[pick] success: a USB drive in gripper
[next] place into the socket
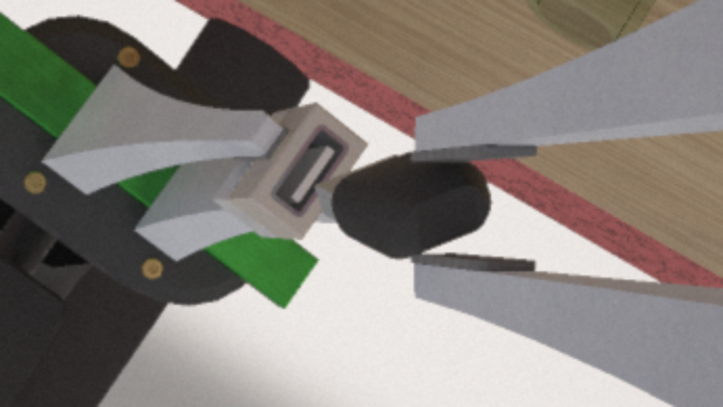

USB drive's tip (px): [360, 184]
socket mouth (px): [310, 170]
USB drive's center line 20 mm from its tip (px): [408, 202]
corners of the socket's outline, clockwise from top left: [321, 128], [345, 147], [299, 213], [274, 194]
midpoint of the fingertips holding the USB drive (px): [433, 207]
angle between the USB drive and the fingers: 8 degrees
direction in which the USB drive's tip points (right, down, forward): [-0.23, -0.13, 0.96]
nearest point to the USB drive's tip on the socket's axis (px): [360, 165]
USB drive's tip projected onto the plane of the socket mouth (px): [309, 187]

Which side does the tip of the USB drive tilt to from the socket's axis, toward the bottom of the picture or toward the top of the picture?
up

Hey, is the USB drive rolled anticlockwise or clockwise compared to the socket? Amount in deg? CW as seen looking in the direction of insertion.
clockwise, 33 degrees

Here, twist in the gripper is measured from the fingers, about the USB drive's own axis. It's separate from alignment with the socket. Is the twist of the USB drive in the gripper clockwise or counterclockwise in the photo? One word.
counterclockwise

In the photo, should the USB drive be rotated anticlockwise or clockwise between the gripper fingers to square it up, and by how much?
It should be rotated 21° clockwise between the fingers.

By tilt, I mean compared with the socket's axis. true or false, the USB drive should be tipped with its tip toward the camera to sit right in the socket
true

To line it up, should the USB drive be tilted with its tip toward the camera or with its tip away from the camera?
Tilt it 4° with its tip toward the camera.
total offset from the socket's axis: 3 mm
